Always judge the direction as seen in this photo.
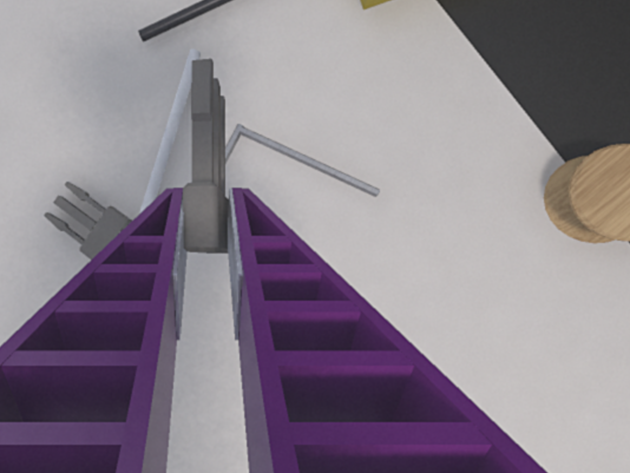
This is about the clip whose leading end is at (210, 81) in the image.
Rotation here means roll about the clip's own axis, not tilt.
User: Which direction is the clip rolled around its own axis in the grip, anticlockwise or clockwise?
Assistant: Anticlockwise
